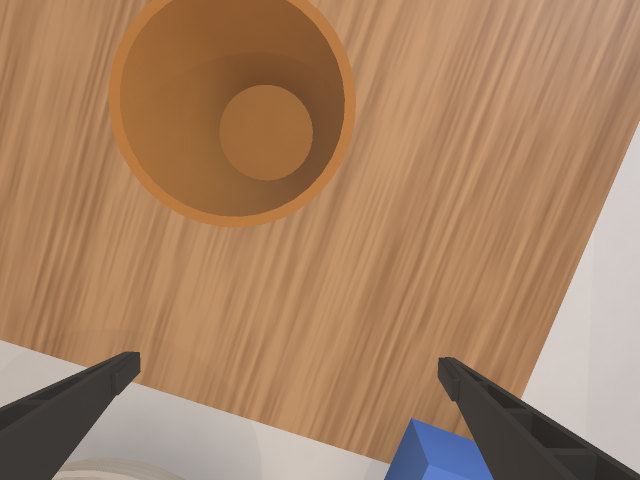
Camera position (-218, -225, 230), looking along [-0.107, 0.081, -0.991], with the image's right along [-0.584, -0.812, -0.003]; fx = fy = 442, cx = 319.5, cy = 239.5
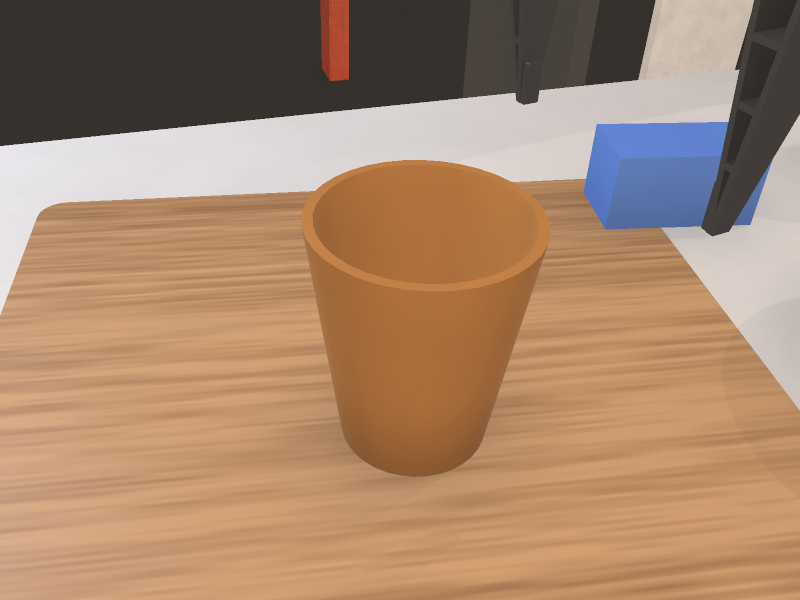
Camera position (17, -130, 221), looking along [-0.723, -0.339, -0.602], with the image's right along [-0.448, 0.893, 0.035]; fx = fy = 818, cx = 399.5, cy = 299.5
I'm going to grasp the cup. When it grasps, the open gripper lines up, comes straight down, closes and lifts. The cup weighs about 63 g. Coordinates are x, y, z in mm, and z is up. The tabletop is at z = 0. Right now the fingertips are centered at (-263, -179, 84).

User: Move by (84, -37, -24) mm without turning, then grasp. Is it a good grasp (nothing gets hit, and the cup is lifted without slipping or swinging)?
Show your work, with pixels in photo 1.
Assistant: Open fingertips: (100, 106) and (376, 110)
Their height above the table: 60 mm
Way in: clear.
The fingers overlap it by 29 mm from their tips.
Width at the pads: 73 mm
Once gripped, the pads press on it about 10° from head-on.
Weight: about 63 g
Center of mass: (254, 123), 5 mm horizontally from the middle of where it's gripped
The pads can hold that.
Answer: Yes
